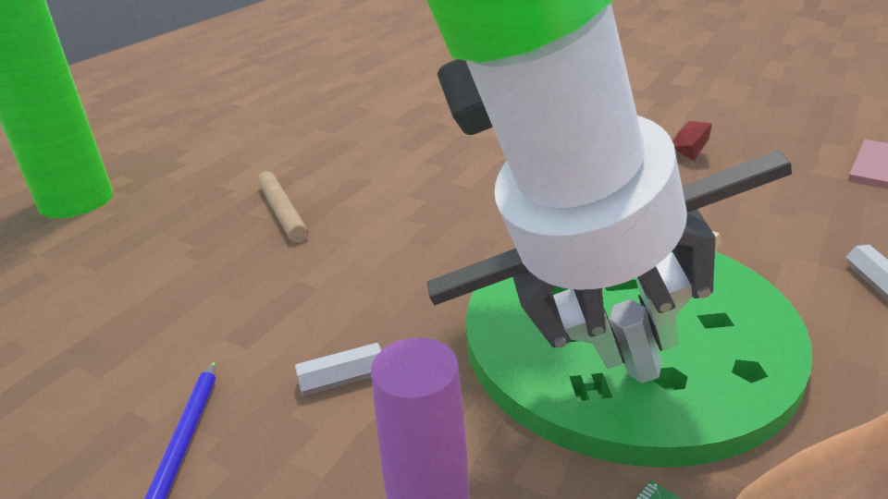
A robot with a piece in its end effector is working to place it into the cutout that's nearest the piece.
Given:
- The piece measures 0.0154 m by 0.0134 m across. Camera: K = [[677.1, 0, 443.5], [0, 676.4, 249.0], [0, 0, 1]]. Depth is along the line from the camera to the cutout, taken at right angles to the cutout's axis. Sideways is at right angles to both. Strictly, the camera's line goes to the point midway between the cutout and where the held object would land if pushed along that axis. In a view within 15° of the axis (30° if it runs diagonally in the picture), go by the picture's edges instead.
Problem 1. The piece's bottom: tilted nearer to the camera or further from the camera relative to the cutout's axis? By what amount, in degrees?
16° further
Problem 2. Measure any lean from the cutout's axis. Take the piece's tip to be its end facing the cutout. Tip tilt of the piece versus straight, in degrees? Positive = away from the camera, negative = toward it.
+16°
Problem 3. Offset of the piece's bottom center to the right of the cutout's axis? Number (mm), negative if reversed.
-10.9
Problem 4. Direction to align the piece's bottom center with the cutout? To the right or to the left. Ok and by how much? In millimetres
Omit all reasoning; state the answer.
10.9 mm right
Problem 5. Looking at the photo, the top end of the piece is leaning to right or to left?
left
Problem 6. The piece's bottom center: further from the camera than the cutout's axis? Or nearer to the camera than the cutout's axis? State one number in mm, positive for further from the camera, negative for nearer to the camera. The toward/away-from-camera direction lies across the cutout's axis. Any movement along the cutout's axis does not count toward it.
0.0
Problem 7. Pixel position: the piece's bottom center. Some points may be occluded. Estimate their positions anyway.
(645, 369)
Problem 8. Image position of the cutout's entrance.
(670, 378)
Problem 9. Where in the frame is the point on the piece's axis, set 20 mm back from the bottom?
(636, 342)
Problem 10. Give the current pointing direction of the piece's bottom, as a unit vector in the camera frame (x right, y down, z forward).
[0.37, 0.67, 0.64]
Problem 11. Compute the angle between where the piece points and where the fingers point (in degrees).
0
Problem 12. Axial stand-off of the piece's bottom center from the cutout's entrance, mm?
2.5 mm
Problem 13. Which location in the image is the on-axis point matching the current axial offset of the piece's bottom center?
(670, 374)
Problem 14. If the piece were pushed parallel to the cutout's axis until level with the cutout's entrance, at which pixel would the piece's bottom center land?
(644, 373)
